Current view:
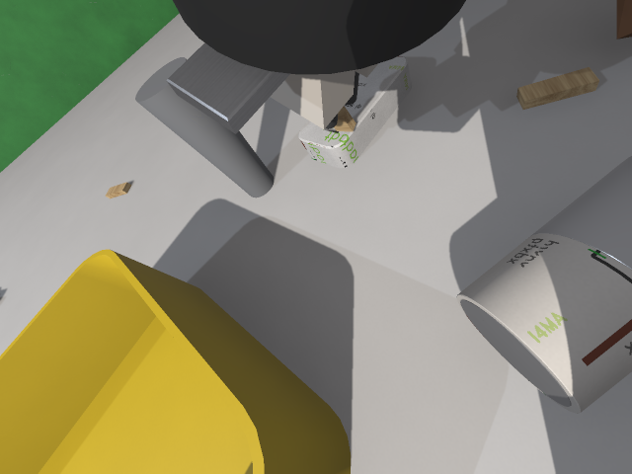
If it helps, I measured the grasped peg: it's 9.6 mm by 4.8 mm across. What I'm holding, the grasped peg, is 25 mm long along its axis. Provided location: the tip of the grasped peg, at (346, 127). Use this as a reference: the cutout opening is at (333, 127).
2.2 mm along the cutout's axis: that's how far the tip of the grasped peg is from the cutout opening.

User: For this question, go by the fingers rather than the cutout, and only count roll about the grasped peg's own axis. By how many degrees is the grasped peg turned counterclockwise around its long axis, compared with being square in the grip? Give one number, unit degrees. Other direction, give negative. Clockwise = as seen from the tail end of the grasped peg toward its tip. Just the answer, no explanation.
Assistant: 11
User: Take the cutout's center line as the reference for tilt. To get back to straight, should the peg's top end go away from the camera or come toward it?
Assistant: Away
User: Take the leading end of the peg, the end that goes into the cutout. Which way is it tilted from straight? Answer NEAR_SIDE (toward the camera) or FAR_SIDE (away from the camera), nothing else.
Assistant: FAR_SIDE
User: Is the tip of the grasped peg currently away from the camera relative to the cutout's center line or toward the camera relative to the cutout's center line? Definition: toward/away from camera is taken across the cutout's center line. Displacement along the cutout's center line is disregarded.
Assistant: Toward
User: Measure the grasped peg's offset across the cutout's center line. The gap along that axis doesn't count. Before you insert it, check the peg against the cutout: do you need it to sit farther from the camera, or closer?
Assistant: Farther
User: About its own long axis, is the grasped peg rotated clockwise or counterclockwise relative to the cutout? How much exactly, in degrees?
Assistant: 11 deg counterclockwise
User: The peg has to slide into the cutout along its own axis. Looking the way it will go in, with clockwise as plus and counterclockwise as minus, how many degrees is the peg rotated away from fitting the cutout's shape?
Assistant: -11°
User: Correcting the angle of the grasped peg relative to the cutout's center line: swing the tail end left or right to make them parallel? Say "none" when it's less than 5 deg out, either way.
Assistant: Right
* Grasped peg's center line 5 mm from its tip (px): (341, 121)
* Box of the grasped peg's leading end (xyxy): [336, 123, 356, 131]
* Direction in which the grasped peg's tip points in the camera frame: [0.51, 0.31, 0.80]
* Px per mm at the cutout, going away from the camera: 1.1
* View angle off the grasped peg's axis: 45 deg
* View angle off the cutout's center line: 55 deg
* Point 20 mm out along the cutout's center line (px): (318, 95)
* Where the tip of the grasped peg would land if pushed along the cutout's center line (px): (347, 130)
